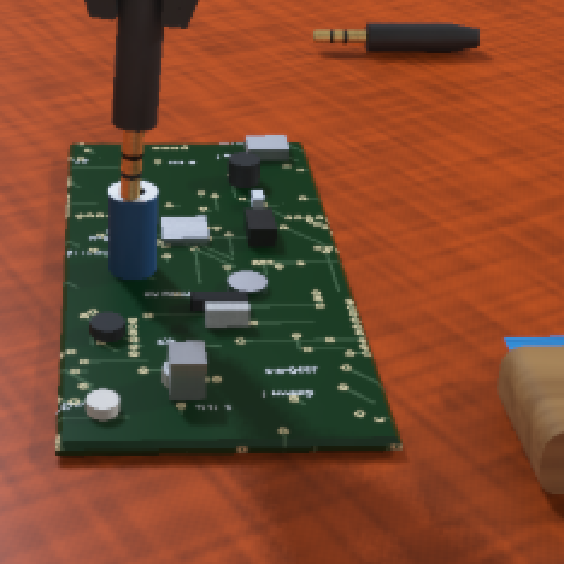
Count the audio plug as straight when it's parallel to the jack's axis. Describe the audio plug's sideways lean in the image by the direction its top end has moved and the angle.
Right, 3°
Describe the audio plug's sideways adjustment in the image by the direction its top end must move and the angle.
Left, 3°
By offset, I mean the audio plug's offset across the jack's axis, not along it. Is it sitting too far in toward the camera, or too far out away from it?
Too far in toward the camera
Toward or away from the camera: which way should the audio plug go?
Away from the camera
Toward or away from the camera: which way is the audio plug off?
Toward the camera
